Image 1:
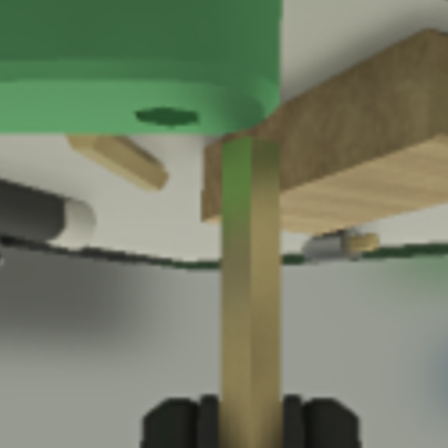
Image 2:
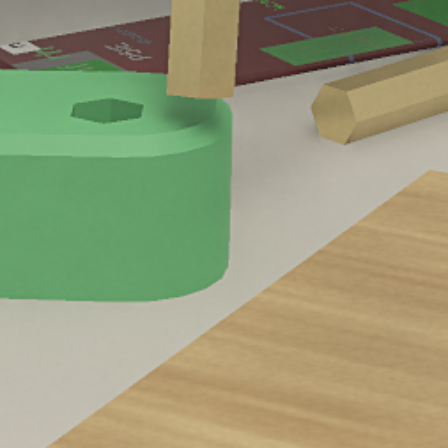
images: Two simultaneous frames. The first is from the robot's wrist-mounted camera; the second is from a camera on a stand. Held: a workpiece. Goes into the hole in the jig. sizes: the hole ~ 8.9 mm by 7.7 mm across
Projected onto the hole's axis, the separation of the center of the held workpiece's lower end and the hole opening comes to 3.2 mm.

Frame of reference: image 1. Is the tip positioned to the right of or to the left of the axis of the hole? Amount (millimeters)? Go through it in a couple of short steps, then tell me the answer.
Tip at (250,150), hole at (167,117)
Gap along the axis ≈ 3.2 mm
Pushed straight in, it lands at (251,126)
Its miss has a component of 84.5 px to the right
Scale that way ≈ 8.13 px/mm
Offset = 84.5 / 8.13 = 10.4 mm
Answer: Right, 10.4 mm

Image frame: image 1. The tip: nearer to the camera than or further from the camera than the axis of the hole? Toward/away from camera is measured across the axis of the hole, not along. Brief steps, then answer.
Image 1: tip at (250,150), hole at (167,117)
Image 2: tip at (200,93), hole at (107,110)
Let g be the gap along the axis, d the offset away from image 1's camera, and s the offset to the right in image 1
s ≈ 10.4 mm
In image 1 it looks 3.6 mm out along the axis: 0.96 g + 0.28 d - 0.01 s = 3.6
In image 2 it looks 1.7 mm out along the axis: 0.95 g - 0.31 d - 0.05 s = 1.7
Solving: g = 3.1 mm, d = 2.5 mm
Answer: Further

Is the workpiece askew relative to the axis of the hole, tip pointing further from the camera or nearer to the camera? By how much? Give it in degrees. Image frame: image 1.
Further, 11°
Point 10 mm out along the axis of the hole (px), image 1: (163,197)
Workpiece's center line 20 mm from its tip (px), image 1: (250,306)
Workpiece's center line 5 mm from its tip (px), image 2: (203,46)
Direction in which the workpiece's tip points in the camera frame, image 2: [-0.03, 0.96, 0.26]
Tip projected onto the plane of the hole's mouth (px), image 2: (199,121)
